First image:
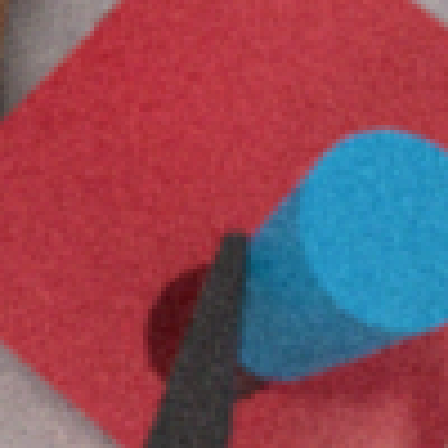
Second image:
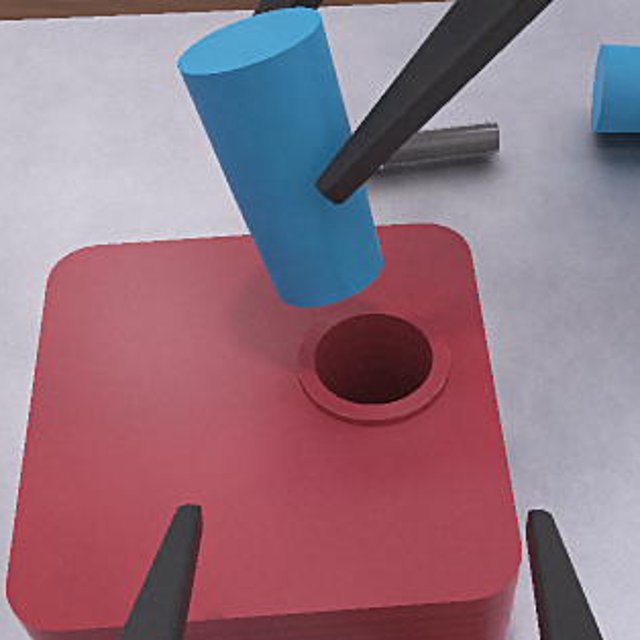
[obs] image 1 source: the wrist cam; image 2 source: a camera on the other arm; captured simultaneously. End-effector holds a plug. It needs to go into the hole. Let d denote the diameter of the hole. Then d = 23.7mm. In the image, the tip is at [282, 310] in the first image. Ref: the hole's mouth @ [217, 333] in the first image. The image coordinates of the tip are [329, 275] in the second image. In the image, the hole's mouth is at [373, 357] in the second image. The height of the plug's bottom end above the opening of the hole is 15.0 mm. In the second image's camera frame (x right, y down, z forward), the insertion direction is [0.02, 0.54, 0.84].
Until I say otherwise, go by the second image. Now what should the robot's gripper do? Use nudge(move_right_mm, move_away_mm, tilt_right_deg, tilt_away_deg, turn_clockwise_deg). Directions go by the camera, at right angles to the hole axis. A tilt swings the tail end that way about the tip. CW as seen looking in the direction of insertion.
nudge(7.6, -8.4, 13, -16, 0)
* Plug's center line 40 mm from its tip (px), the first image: [382, 240]
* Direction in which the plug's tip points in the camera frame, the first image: [-0.36, 0.28, 0.89]
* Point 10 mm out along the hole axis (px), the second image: [372, 323]
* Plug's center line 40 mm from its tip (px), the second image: [259, 69]
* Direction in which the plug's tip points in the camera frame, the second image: [0.27, 0.72, 0.64]
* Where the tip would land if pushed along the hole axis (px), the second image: [334, 328]
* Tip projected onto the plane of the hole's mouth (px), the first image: [286, 331]

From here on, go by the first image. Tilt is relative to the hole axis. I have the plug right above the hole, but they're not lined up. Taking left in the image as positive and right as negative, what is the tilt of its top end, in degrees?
-21°

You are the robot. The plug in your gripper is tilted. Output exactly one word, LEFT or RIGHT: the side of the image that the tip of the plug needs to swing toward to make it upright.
RIGHT
